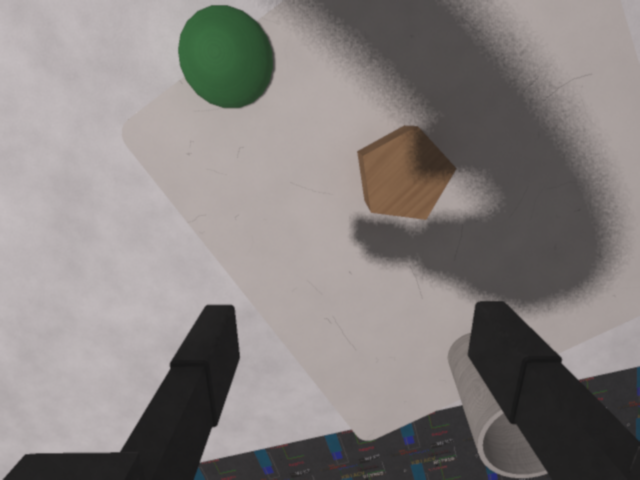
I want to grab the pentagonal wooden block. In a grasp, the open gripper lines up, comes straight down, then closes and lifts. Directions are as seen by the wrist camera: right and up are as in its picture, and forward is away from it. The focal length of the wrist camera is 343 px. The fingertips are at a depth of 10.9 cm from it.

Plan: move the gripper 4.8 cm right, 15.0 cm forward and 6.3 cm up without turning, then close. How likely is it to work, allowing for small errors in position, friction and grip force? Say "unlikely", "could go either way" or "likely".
likely

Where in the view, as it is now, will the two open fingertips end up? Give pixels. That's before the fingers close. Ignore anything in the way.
(349, 195) and (447, 194)

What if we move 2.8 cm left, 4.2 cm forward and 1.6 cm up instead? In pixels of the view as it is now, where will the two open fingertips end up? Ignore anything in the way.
(196, 269) and (365, 267)

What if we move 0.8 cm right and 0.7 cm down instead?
(261, 353) and (494, 350)
